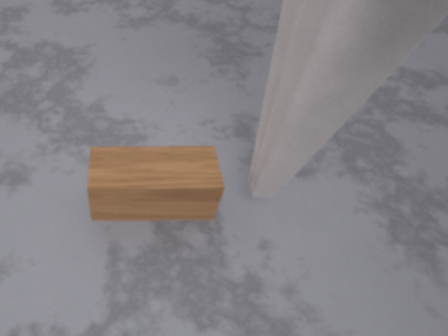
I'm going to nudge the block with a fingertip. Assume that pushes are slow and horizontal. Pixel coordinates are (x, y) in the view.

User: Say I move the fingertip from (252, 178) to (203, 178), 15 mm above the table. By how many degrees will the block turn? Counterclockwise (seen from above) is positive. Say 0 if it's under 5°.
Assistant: 0
